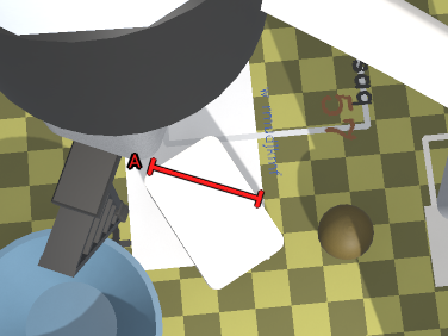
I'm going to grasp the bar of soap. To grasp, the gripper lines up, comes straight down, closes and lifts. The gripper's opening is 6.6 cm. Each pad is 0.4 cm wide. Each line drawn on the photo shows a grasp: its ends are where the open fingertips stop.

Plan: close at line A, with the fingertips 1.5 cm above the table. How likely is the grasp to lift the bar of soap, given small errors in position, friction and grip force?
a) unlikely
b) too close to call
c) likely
a
